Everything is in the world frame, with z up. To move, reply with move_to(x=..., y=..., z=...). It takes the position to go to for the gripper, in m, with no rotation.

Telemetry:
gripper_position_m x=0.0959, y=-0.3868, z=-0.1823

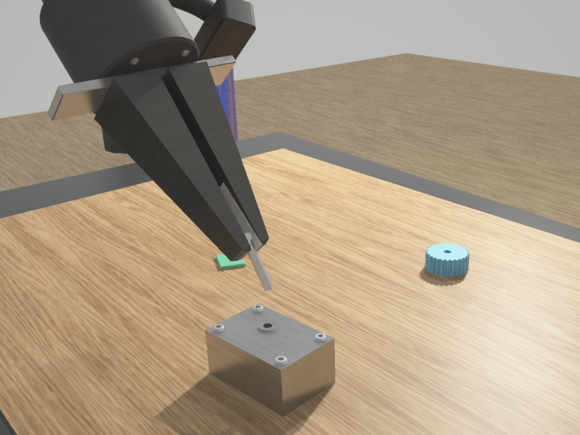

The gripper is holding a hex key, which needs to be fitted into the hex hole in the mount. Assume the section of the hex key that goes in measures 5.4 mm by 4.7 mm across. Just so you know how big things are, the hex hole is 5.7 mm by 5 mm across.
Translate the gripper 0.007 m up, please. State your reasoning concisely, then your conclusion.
Now at x=0.0959, y=-0.3868, z=-0.1823
Move by x=0.0000, y=0.0000, z=0.0070
x: 0.0959 + 0.0000 = 0.0959
y: -0.3868 + 0.0000 = -0.3868
z: -0.1823 + 0.0070 = -0.1753
Final answer: move_to(x=0.0959, y=-0.3868, z=-0.1753)

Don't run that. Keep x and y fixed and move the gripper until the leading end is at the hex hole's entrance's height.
move_to(x=0.0959, y=-0.3868, z=-0.2090)
